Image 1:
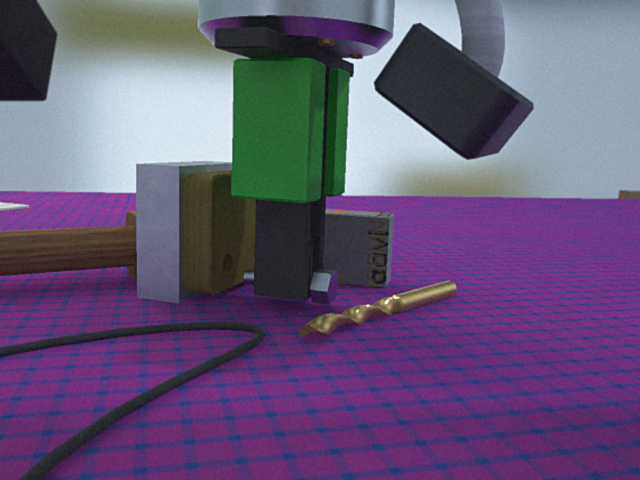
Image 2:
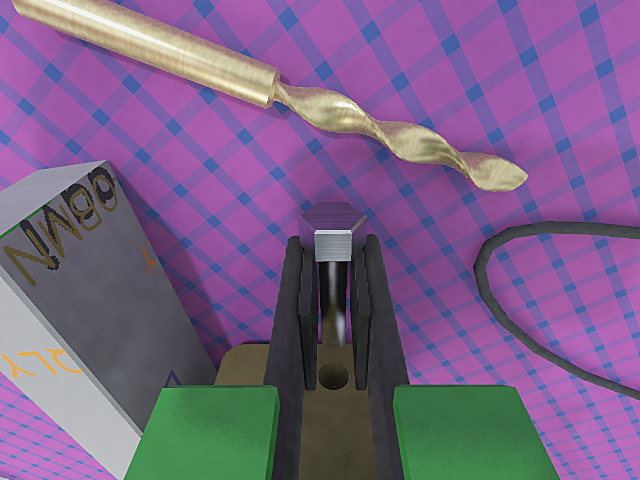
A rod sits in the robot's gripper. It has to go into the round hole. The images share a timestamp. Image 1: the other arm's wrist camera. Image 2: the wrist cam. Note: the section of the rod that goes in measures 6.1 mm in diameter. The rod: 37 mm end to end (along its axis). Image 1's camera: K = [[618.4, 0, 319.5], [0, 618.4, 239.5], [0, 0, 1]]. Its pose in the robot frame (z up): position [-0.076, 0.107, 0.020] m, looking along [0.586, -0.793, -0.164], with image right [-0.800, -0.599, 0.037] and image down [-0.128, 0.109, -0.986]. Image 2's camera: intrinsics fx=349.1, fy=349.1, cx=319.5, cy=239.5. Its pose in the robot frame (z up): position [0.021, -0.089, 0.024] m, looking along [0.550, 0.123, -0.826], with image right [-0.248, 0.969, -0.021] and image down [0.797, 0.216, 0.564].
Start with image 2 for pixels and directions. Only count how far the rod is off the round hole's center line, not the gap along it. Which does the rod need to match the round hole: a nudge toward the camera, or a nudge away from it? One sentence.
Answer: It needs a nudge toward the camera.
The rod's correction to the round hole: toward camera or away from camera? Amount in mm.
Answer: Toward camera, 4.2 mm.
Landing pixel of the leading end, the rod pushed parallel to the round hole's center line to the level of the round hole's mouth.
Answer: (333, 361)
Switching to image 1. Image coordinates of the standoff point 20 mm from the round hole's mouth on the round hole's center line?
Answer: (273, 269)
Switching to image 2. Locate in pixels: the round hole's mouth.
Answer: (333, 375)
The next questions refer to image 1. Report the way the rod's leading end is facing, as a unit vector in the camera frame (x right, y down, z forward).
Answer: [-0.93, -0.10, 0.35]
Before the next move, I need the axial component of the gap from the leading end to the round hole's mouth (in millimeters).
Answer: 8.3
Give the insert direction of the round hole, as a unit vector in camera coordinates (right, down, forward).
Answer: [-0.94, -0.09, 0.34]
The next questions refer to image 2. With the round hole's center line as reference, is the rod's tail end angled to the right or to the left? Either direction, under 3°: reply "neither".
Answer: neither
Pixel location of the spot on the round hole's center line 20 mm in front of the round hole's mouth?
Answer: (332, 321)
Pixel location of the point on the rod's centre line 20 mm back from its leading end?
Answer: (333, 281)
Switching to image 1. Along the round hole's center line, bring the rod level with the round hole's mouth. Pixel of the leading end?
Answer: (227, 274)
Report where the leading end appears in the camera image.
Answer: (246, 276)
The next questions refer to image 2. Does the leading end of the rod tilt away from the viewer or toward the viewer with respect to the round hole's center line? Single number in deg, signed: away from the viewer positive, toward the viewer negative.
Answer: 0
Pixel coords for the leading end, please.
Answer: (333, 340)
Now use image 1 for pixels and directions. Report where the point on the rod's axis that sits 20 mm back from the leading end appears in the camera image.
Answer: (292, 282)
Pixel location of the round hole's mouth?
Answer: (227, 263)
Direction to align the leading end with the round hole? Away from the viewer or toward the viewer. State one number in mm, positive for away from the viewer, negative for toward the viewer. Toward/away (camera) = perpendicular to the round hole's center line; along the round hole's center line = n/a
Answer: -0.9
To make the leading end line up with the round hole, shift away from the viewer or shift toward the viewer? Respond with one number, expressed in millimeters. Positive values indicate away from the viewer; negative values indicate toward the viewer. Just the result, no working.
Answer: -0.9
